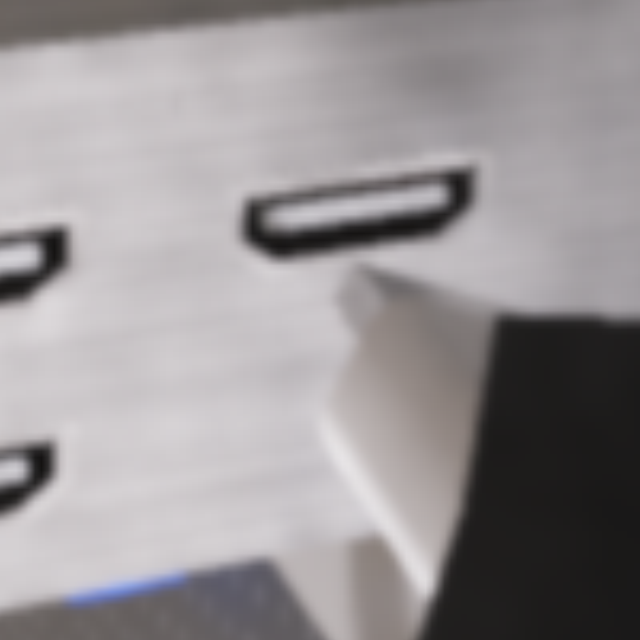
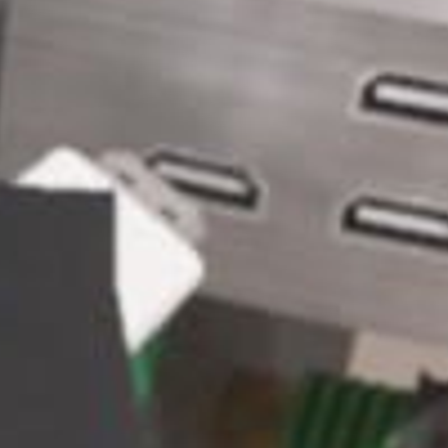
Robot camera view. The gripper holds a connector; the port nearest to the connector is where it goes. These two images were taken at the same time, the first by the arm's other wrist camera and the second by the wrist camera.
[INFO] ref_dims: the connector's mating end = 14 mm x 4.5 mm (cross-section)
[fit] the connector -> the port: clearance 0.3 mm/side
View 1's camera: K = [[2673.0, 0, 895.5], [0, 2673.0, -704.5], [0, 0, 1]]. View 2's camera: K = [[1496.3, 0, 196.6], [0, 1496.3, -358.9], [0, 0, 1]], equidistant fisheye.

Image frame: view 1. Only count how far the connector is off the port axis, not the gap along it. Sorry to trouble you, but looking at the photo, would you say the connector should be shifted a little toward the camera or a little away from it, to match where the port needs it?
toward
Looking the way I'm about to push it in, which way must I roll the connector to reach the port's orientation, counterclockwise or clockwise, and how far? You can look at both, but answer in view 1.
Counterclockwise, 27.8°.
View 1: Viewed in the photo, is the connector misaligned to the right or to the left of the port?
Right
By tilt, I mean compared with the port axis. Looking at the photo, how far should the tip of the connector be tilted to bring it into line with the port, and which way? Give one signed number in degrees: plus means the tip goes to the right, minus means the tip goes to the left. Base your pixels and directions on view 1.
8.7°
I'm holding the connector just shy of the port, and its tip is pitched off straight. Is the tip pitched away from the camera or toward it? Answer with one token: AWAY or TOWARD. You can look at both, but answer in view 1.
AWAY
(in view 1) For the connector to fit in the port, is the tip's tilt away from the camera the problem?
Yes
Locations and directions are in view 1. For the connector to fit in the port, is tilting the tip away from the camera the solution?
No
